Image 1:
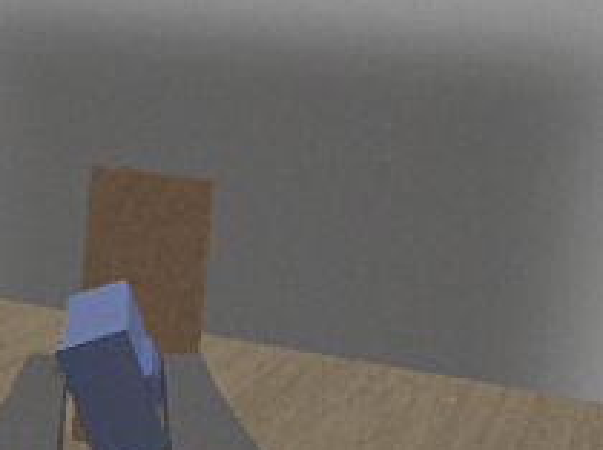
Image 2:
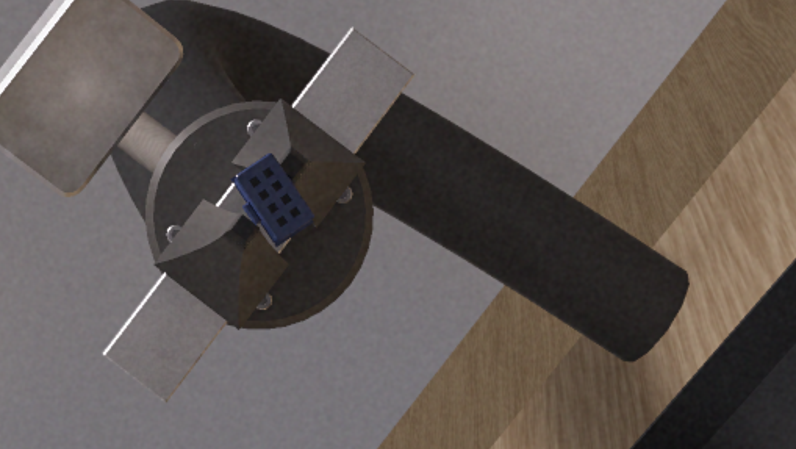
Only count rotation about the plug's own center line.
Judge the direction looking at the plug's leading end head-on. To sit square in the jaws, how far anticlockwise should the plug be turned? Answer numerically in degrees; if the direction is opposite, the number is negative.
19
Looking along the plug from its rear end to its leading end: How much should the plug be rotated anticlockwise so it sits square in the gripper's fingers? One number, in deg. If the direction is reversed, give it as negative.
-19
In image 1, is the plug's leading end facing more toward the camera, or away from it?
away
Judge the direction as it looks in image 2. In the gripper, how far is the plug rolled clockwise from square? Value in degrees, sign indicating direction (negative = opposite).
19
